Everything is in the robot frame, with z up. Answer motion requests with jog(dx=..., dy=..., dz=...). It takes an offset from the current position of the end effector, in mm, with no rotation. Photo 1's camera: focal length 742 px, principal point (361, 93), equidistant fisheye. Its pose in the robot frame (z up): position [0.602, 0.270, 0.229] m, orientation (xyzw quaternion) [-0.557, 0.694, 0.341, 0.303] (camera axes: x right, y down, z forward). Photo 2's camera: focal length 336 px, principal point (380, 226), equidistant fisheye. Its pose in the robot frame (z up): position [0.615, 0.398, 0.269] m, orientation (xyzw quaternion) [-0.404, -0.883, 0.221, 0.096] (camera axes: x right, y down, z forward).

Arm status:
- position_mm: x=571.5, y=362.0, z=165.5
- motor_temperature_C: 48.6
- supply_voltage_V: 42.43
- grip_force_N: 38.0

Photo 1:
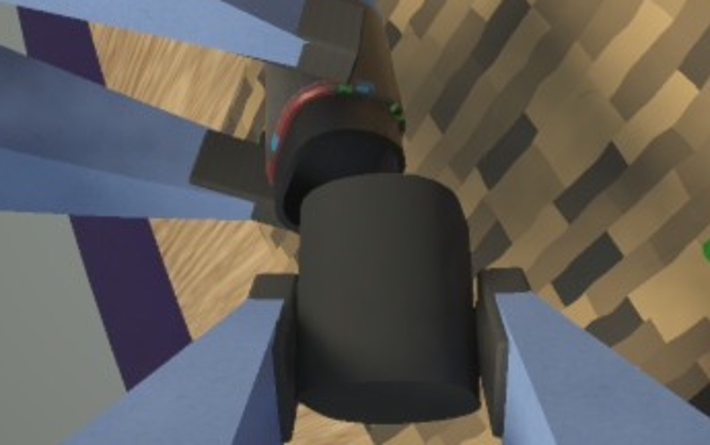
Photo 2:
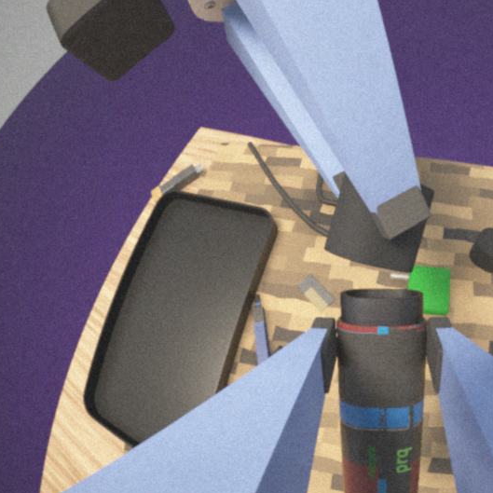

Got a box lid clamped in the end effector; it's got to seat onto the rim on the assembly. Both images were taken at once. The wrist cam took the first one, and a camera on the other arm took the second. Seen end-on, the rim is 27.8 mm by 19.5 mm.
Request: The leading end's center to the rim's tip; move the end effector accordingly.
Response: jog(dx=6.0, dy=11.3, dz=0.6)
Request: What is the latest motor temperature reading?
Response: 48.6 C
